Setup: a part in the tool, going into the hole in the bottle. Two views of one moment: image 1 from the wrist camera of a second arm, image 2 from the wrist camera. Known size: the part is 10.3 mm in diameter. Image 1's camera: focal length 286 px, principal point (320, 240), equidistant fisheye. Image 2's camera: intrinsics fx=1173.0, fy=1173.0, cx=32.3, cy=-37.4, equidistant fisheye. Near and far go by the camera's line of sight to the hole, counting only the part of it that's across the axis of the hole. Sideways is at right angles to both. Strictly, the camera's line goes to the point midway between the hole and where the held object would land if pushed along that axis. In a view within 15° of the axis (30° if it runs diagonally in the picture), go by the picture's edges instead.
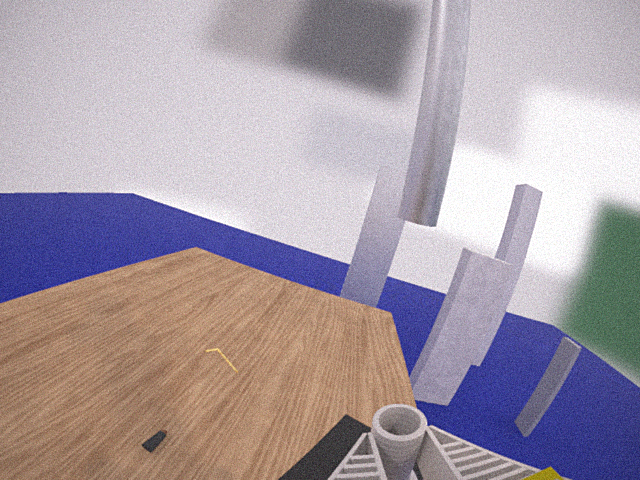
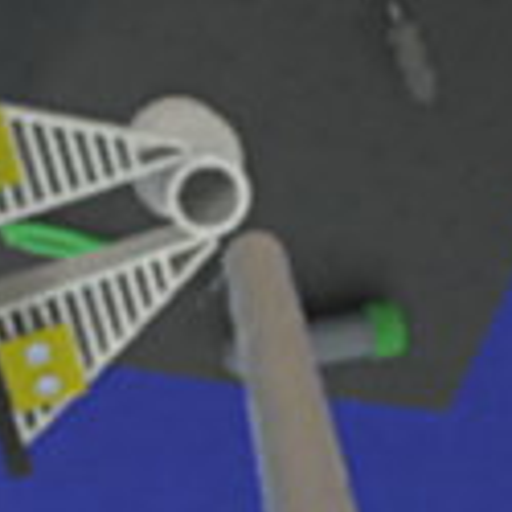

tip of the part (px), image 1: (417, 221)
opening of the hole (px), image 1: (400, 420)
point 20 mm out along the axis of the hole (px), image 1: (409, 374)
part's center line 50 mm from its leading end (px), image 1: (449, 34)
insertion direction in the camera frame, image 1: [0.00, 0.99, 0.16]
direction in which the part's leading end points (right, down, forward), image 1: [-0.17, 0.95, 0.27]
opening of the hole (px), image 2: (208, 196)
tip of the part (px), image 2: (254, 259)
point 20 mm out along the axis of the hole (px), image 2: (221, 215)
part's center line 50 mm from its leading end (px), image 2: (291, 425)
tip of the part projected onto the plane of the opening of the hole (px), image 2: (204, 187)
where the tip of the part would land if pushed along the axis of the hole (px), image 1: (393, 422)
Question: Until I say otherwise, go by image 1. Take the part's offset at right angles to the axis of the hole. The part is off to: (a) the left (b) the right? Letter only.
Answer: a
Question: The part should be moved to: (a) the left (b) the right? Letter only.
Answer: b
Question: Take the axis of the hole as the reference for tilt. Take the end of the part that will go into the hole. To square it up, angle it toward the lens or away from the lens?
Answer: Toward the lens
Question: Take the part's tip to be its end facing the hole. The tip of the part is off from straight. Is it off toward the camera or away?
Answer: away
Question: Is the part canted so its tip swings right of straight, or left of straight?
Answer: Left
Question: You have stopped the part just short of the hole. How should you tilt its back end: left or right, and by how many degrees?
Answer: Left, 12°
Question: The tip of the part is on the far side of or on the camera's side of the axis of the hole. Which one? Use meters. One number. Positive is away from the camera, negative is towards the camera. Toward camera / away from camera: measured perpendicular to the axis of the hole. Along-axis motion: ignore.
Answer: -0.0012
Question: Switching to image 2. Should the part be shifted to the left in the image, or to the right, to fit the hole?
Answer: It should be shifted to the right.
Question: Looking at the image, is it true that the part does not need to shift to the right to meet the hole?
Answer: No
